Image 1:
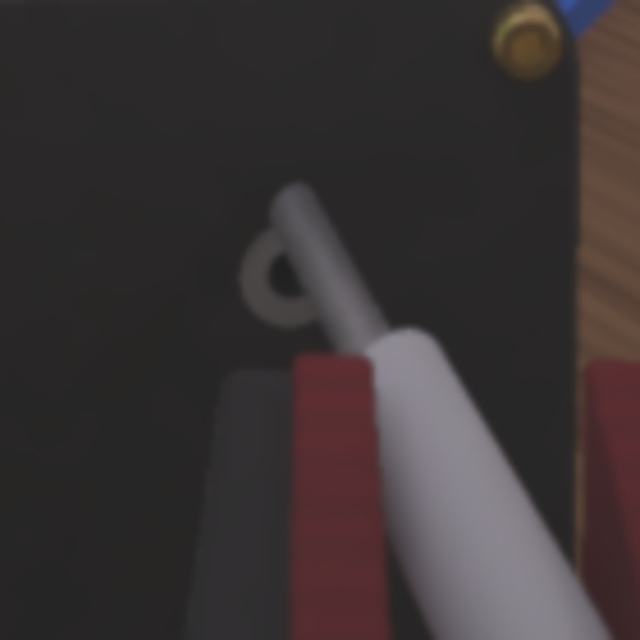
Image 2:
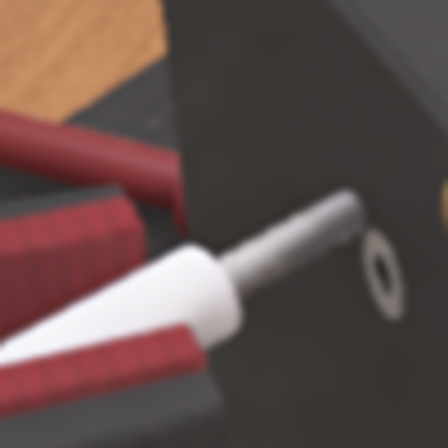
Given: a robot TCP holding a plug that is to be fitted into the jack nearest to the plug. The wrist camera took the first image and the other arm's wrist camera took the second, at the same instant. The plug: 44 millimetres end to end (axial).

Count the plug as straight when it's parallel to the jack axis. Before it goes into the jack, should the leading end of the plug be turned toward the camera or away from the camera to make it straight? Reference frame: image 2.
toward
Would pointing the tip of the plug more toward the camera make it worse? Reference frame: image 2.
No
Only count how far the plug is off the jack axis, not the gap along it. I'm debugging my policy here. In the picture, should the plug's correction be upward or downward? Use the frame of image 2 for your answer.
Downward
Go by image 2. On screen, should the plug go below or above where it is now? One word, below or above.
below
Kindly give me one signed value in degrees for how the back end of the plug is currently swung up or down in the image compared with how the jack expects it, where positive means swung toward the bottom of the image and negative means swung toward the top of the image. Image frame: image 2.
+12°
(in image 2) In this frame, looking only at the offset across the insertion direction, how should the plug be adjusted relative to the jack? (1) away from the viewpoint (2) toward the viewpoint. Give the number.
1
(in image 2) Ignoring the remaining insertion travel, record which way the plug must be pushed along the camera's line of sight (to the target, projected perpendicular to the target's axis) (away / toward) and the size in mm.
Away, 4.5 mm
